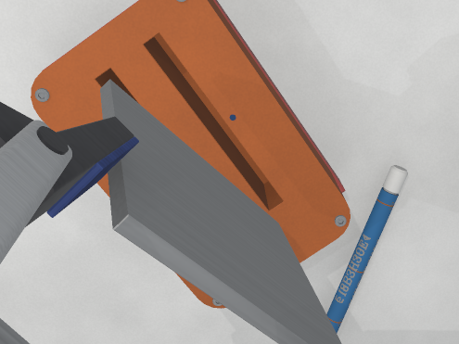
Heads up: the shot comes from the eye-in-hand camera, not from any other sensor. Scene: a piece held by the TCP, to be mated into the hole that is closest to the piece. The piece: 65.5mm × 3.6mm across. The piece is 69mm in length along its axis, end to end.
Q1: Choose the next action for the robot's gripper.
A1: Tilt the piece's rear end 10.1 deg to the left and 7.9 deg toward the top of the picture, pivoting on its leading end. Roll it 8.9 deg clockwise, as seen from its rear end. Shift the piece 5.4 mm to the right and 1.4 mm toward the top of the picture. Then guide it straight in.
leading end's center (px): [198, 162]
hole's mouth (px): [217, 127]
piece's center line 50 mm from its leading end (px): [235, 262]
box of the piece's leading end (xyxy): [100, 78, 278, 230]
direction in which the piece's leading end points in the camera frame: [-0.29, -0.48, 0.83]

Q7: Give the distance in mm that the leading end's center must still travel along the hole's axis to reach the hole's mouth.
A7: Hard to tell when looking along the axis: probably 19 to 41 mm. A side view would help.
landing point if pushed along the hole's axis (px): [201, 132]
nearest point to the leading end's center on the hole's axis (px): [217, 157]
